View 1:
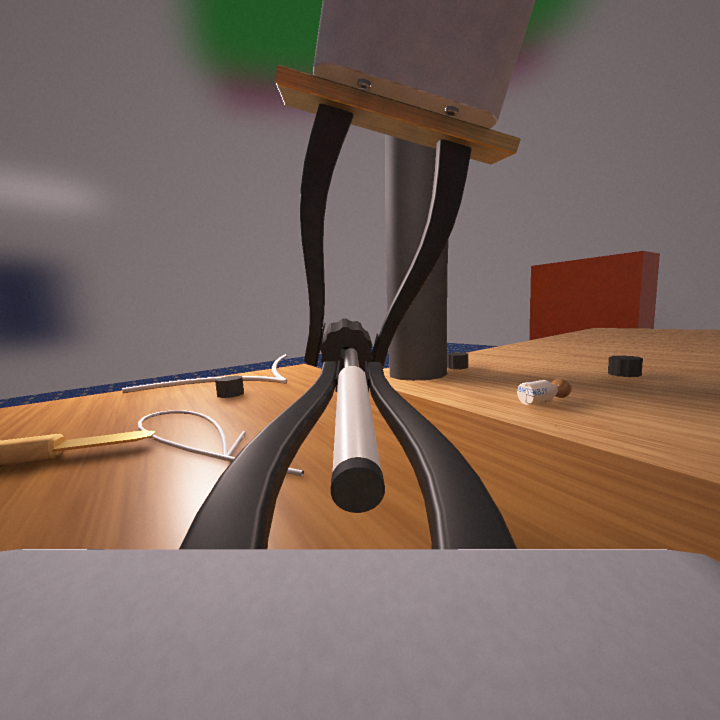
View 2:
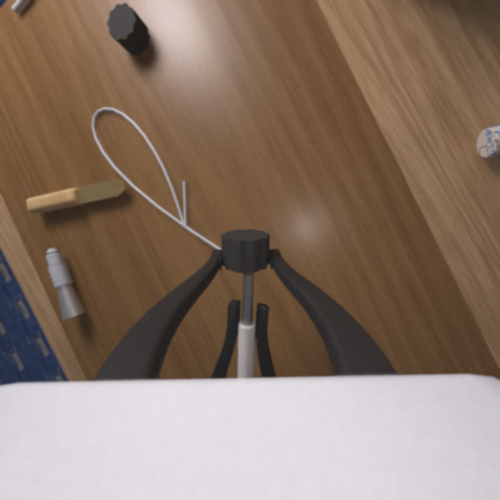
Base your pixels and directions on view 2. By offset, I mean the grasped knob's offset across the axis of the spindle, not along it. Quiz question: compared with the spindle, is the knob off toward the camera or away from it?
Away from it
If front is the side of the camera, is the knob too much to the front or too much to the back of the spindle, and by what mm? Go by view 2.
Too much to the back, 1 mm.
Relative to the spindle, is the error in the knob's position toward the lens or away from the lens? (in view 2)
Away from the lens
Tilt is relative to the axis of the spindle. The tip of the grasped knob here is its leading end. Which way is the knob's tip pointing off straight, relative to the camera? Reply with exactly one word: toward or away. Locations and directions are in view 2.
away
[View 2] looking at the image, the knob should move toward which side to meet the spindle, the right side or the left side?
the right side
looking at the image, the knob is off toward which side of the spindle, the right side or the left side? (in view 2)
the left side
